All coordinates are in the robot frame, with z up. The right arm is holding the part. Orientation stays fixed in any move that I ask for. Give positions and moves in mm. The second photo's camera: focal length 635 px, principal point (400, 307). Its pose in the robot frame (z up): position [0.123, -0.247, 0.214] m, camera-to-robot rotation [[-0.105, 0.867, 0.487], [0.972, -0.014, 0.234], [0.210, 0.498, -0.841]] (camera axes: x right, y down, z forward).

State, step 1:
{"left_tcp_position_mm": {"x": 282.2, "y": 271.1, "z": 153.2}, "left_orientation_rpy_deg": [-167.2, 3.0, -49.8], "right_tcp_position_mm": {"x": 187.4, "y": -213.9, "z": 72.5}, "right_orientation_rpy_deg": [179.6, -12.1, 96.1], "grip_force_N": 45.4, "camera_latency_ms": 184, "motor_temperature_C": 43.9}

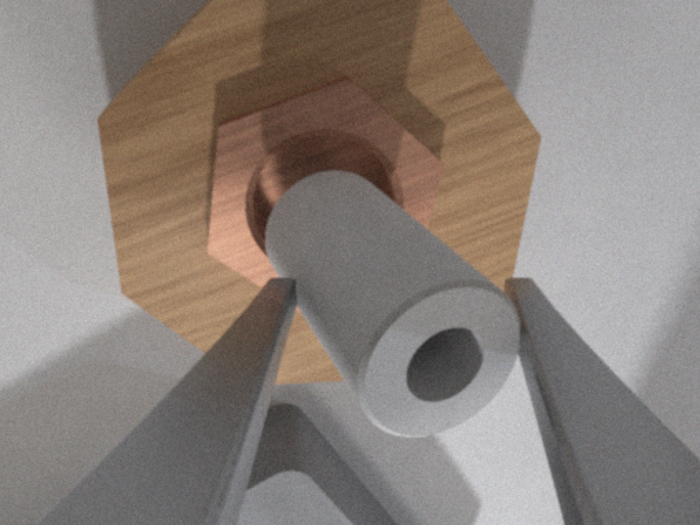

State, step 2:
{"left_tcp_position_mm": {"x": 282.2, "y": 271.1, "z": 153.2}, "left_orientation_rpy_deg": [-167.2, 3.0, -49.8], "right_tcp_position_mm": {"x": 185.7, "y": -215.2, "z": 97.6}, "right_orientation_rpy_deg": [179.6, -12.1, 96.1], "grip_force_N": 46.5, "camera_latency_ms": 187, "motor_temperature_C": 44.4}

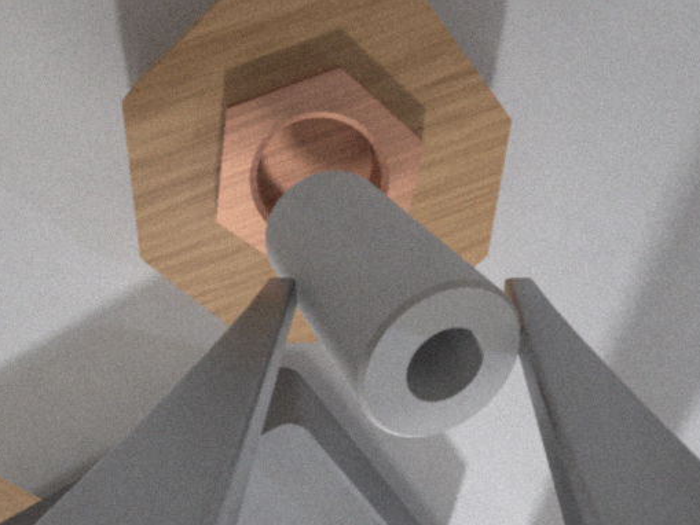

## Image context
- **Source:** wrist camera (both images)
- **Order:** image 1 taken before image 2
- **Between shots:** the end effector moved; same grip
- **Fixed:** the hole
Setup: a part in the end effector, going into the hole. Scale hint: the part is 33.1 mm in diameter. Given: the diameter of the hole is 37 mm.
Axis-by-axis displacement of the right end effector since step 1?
{"x": -1.7, "y": -1.3, "z": 25.1}
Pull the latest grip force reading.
46.5 N
